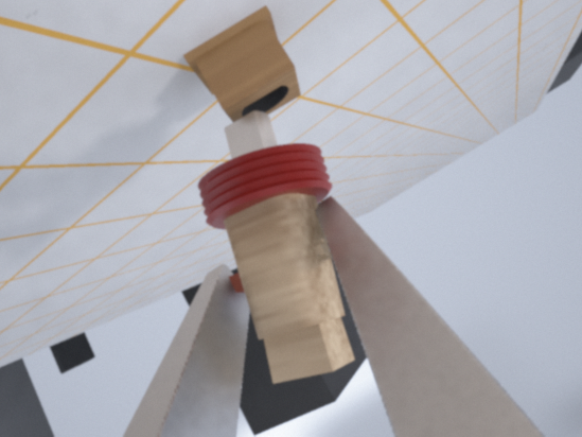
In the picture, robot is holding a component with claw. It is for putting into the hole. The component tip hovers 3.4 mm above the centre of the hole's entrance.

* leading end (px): (246, 122)
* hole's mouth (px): (265, 102)
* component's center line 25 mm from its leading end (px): (268, 201)
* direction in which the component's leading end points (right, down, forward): [-0.26, -0.92, 0.29]
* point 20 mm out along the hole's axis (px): (298, 157)
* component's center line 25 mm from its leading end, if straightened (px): (288, 194)
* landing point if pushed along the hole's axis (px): (241, 112)
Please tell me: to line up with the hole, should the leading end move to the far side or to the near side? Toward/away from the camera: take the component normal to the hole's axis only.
far side
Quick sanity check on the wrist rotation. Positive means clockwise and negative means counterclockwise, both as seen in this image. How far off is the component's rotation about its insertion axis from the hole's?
-25°
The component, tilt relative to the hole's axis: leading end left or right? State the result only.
right
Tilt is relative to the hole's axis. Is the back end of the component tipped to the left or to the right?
left
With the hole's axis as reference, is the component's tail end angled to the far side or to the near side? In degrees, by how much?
6 deg to the near side
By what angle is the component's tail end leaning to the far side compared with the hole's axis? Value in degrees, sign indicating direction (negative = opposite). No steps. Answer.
-6
